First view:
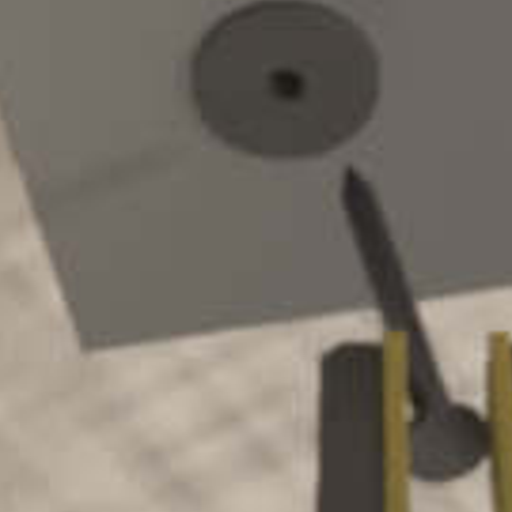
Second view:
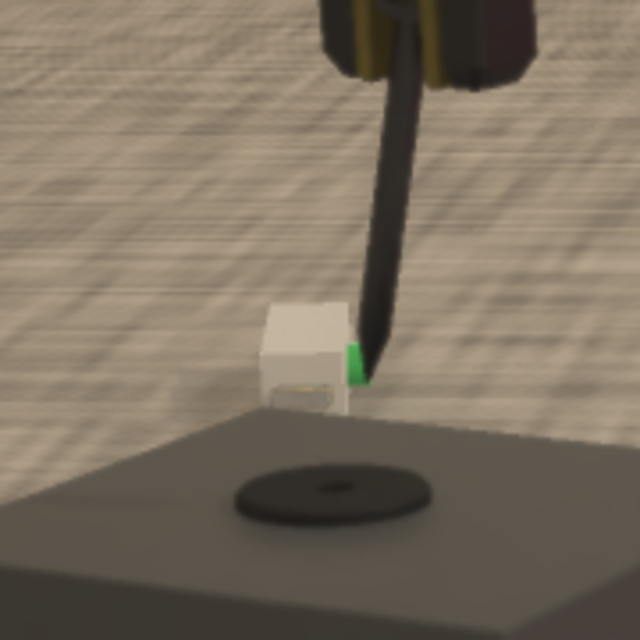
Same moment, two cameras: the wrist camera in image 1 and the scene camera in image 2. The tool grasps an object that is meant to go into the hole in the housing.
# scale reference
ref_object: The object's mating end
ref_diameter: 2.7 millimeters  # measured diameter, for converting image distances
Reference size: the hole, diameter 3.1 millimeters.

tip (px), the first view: (347, 165)
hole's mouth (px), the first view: (285, 87)
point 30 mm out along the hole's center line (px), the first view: (271, 342)
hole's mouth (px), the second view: (333, 486)
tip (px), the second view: (367, 381)
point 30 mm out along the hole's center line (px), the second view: (315, 109)
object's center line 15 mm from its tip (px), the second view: (390, 198)
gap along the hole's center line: 9.3 mm
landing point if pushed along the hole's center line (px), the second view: (372, 497)
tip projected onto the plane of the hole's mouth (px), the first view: (347, 95)

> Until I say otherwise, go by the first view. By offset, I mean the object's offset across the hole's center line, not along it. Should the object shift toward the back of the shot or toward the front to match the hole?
Toward the front

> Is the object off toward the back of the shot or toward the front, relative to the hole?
Toward the back

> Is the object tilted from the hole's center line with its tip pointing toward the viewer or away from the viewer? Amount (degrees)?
away, 1°
